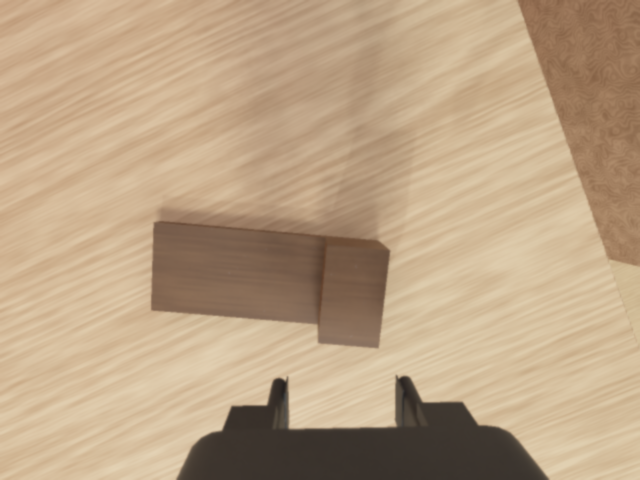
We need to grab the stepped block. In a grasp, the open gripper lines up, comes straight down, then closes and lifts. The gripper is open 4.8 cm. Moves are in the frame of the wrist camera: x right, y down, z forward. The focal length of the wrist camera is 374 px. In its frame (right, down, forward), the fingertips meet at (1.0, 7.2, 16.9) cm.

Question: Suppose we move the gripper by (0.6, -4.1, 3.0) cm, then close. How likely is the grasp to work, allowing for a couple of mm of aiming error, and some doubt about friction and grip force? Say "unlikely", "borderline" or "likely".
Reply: unlikely

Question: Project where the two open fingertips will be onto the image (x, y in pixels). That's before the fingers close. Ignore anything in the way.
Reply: (305, 297) and (395, 296)
